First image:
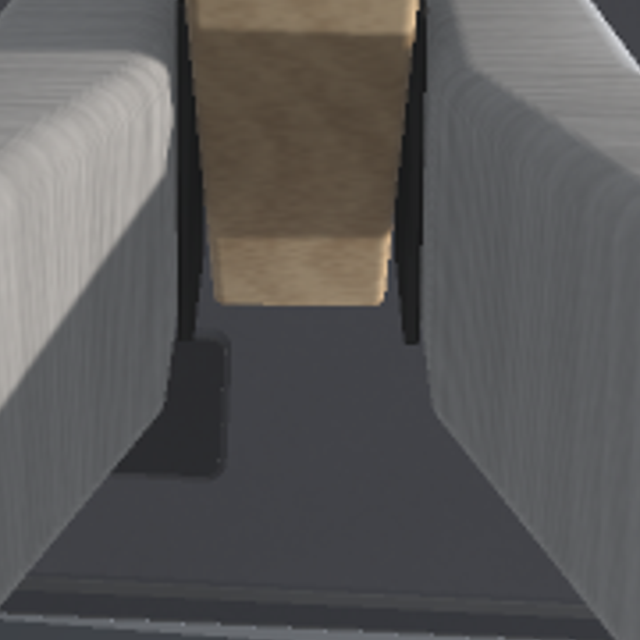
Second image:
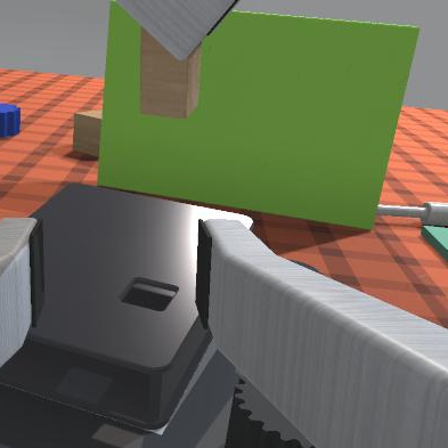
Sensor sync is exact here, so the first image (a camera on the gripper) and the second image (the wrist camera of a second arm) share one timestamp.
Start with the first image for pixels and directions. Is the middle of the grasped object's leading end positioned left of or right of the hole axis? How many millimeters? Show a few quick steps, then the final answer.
Leading end at (299, 224), hole at (150, 401)
Gap along the axis ≈ 49.0 mm
Pushed straight in, it lands at (270, 401)
Its miss has a component of 119.7 px right
Scale that way ≈ 11.33 px/mm
Offset = 119.7 / 11.33 = 10.6 mm
So: 10.6 mm right
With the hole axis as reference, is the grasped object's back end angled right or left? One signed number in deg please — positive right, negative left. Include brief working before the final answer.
Leading end at (299, 224)
30 mm back along its center line: (301, 58)
If it were straight, that would be at (326, 61)
The difference has a component of 25.7 px left
At about 16.93 px/mm, that's 25.7 / 16.93 = 1.5 mm
Its back end leans asin(1.5 / 30) = 3° that way, so its leading end points right
So: -3
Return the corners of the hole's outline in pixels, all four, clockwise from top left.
(83, 328), (225, 335), (218, 475), (73, 468)
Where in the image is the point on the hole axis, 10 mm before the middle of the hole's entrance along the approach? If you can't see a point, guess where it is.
(150, 371)
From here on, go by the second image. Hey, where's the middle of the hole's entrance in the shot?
(148, 293)
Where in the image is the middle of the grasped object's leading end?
(169, 108)
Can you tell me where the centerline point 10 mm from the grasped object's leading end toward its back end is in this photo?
(170, 68)
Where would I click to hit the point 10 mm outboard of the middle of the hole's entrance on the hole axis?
(150, 262)
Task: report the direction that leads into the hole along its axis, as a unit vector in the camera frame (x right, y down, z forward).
[0.00, 0.85, 0.52]
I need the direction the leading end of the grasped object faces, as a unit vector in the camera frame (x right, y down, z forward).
[0.02, 0.83, 0.56]
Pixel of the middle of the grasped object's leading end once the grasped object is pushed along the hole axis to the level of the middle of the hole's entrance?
(160, 274)
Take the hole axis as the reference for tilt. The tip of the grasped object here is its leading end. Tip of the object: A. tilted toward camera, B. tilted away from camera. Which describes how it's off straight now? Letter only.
B
